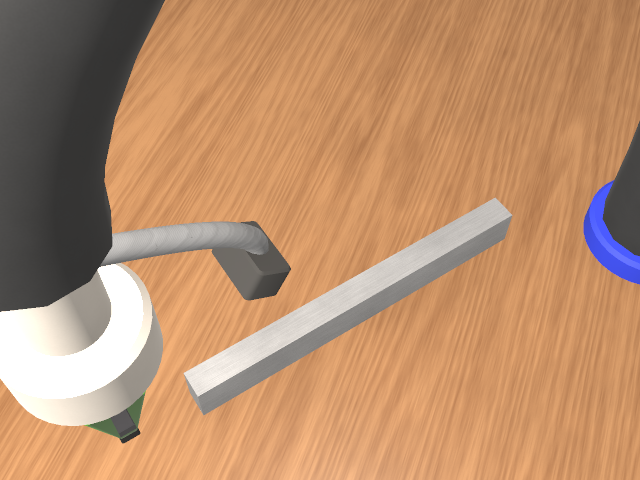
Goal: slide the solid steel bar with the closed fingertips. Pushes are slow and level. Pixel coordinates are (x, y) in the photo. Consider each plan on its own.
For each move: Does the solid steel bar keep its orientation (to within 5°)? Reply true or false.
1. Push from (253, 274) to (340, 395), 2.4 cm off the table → false
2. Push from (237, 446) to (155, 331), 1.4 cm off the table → false
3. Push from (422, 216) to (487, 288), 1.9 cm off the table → false
